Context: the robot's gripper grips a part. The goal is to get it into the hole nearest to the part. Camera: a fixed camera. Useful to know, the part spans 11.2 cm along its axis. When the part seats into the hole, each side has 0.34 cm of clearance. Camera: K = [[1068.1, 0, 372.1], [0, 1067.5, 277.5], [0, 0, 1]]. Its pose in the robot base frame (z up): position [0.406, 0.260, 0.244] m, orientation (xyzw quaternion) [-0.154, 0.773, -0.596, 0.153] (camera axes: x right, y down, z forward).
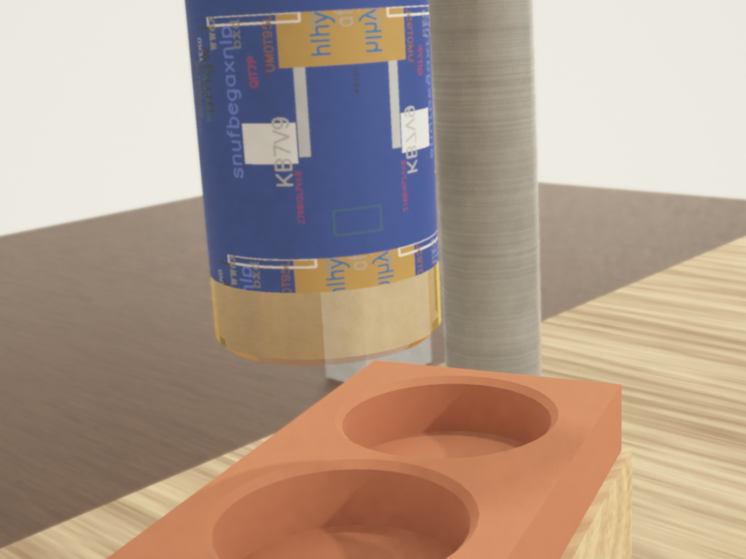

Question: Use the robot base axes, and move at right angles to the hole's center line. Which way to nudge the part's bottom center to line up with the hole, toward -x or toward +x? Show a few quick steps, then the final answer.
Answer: Move to the right ≈ 0.0 mm, along [-0.88, -0.47, 0.00]
Move away from the viewer ≈ -15.7 mm, along [0.47, -0.88, 0.00]
x: 0.0 × -0.88 + -15.7 × 0.47 = -7.4 mm
Answer: -x
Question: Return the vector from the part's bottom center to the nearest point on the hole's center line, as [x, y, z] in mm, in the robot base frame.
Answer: [-7.4, 13.8, 0.0]
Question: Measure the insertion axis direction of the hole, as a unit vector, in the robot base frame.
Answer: [0.00, 0.00, -1.00]
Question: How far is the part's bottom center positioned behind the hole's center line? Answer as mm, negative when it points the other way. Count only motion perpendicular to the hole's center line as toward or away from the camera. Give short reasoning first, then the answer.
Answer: Bottom at [329, 331], hole at [341, 515]
Gap along the axis ≈ 40.3 mm
Pushed straight in, it lands at [339, 486]
Its miss has a component of 28.8 px away from the viewer
Scale that way ≈ 1.84 px/mm
Offset = 28.8 / 1.84 = 15.7 mm
Answer: +15.7
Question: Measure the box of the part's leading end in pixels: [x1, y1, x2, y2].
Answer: [225, 303, 432, 365]
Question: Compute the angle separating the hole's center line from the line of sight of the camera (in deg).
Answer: 63
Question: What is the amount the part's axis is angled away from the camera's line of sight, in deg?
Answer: 73
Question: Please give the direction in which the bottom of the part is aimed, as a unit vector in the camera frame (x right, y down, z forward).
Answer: [0.05, 0.97, 0.24]
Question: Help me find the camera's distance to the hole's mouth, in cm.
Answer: 25.6 cm
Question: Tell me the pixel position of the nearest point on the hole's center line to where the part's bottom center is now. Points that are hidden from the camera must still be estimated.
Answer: [330, 351]
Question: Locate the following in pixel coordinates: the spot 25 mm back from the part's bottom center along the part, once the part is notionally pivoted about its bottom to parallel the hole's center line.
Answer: [322, 229]
